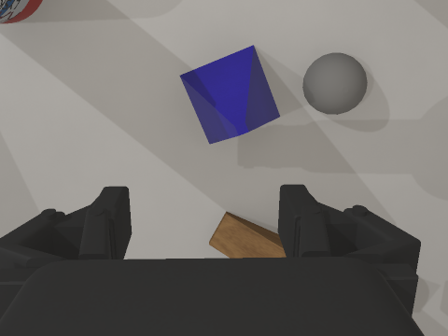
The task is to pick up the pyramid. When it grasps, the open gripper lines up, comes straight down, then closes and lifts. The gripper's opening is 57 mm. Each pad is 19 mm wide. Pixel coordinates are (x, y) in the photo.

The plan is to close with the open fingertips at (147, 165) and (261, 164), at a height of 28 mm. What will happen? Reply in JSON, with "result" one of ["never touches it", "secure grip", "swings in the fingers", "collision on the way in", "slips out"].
{"result": "never touches it"}
